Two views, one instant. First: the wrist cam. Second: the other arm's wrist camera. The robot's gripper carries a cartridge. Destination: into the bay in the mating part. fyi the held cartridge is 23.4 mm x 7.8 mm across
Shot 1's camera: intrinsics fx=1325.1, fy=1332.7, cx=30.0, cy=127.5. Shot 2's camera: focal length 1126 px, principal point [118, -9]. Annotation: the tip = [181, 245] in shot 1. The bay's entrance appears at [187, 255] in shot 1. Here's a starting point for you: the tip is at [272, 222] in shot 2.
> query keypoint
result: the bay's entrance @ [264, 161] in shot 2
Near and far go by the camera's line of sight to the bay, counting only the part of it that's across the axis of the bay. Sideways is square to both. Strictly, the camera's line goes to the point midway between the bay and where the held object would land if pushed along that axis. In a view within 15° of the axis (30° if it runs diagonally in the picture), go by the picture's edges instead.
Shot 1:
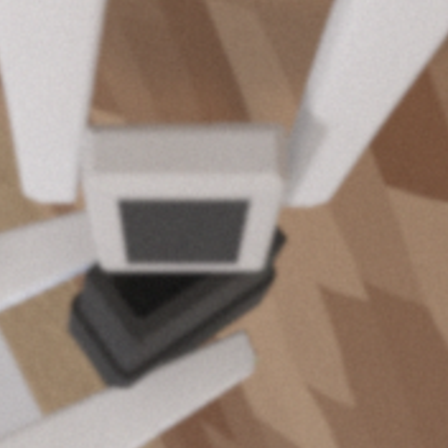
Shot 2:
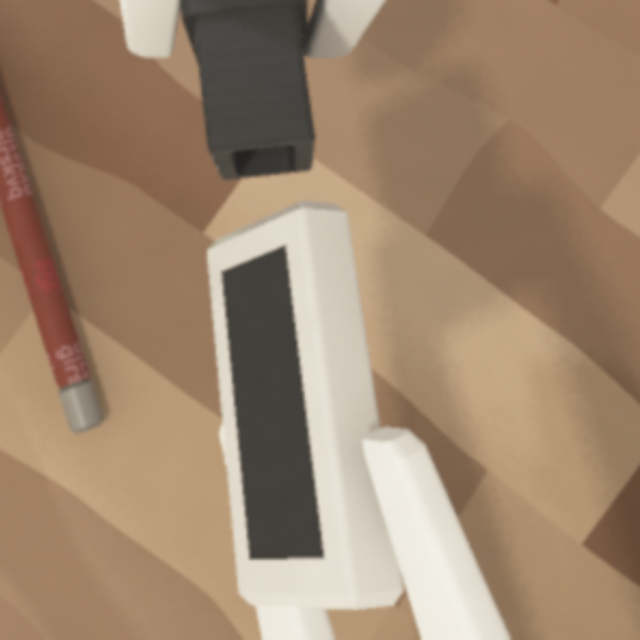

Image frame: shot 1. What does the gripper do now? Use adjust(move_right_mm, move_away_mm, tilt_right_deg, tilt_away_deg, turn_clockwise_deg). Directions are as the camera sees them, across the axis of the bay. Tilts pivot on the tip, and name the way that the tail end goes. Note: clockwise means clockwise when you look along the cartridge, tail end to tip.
adjust(1.3, 1.8, 4, 7, -36)

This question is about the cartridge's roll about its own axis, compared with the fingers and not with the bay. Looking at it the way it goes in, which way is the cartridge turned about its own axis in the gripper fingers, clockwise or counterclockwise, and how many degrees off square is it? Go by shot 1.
2° clockwise

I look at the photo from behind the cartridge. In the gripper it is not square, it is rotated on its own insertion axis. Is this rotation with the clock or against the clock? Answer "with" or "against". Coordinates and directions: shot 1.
with
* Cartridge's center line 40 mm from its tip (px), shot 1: [183, 165]
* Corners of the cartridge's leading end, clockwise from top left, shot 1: [109, 227], [253, 227], [254, 263], [109, 263]
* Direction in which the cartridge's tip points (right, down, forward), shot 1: [0.10, 0.31, 0.94]
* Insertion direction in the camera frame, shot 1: [-0.01, 0.39, 0.92]
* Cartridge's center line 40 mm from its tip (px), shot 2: [312, 557]
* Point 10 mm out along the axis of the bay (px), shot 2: [273, 235]
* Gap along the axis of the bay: 0.0084 m
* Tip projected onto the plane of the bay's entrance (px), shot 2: [264, 159]
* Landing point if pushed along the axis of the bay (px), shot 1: [175, 262]

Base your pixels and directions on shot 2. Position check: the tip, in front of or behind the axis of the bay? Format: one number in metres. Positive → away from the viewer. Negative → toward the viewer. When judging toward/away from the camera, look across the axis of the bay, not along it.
-0.0022
